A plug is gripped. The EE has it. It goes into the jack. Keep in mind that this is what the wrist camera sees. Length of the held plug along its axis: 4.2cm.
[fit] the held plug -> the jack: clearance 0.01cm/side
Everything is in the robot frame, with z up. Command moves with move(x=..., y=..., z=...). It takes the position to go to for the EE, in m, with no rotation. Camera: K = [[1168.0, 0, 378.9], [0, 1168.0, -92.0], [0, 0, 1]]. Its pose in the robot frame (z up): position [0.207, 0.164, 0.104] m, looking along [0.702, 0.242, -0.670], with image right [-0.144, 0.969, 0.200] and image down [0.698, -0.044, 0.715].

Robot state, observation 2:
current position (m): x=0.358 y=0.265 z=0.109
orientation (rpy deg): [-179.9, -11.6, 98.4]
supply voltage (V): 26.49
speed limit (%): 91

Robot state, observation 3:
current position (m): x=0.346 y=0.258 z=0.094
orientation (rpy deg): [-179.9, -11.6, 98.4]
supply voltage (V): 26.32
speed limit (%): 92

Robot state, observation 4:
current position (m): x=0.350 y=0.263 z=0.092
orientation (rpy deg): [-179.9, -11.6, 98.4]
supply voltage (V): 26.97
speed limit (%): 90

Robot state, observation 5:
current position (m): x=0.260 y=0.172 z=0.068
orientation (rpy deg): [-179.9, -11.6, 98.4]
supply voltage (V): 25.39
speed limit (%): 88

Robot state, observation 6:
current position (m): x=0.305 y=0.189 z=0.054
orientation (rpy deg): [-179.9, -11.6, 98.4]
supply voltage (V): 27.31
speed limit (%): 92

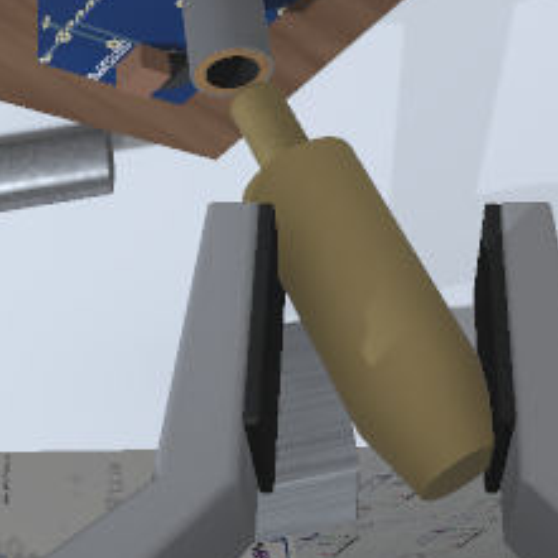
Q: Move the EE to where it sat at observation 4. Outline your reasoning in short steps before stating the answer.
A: Now at x=0.305 y=0.189 z=0.054
Move by x=0.045 y=0.074 z=0.038
x: 0.305 + 0.045 = 0.350
y: 0.189 + 0.074 = 0.263
z: 0.054 + 0.038 = 0.092
Answer: move(x=0.350, y=0.263, z=0.092)

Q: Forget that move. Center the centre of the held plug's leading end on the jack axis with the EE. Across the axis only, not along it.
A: move(x=0.306, y=0.187, z=0.054)
